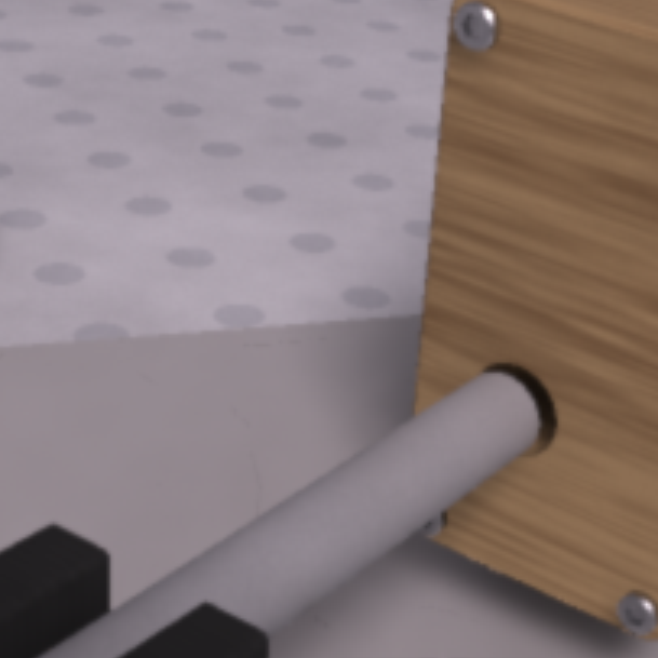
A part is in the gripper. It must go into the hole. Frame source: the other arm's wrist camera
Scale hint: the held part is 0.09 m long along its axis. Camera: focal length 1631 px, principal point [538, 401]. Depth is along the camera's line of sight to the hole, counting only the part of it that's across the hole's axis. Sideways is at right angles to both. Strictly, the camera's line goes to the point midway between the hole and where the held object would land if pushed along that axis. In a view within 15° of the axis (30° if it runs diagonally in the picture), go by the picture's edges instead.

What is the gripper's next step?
It's lined up and straight, so push it straight in.
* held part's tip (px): [501, 413]
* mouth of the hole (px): [513, 410]
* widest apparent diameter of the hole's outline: 102 px
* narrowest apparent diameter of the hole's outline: 77 px
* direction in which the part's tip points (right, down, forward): [0.52, -0.37, 0.77]
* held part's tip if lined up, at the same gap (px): [501, 418]
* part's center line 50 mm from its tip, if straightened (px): [270, 572]
